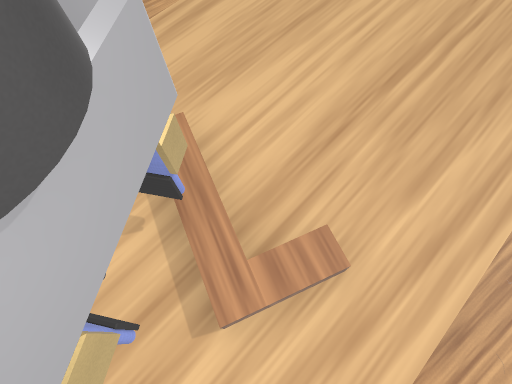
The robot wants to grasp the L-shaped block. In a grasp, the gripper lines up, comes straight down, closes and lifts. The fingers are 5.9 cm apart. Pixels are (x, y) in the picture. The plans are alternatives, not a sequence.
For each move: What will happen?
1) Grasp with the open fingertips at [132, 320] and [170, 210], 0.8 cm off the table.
A finger hits the L-shaped block on the way in.
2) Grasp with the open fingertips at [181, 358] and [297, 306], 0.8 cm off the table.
A finger hits the L-shaped block on the way in.
